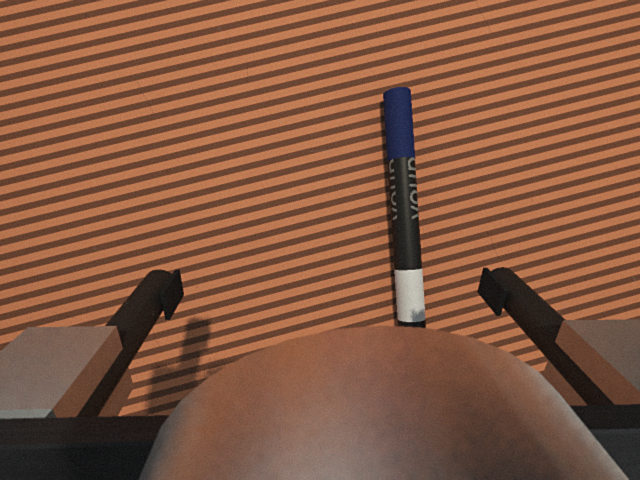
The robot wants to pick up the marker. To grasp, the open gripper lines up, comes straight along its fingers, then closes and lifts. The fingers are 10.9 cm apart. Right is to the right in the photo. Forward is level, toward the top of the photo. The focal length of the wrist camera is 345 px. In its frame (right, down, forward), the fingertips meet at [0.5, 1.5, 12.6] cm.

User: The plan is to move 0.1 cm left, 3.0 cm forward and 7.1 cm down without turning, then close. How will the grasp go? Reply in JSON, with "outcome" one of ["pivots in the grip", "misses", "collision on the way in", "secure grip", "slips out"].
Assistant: {"outcome": "collision on the way in"}
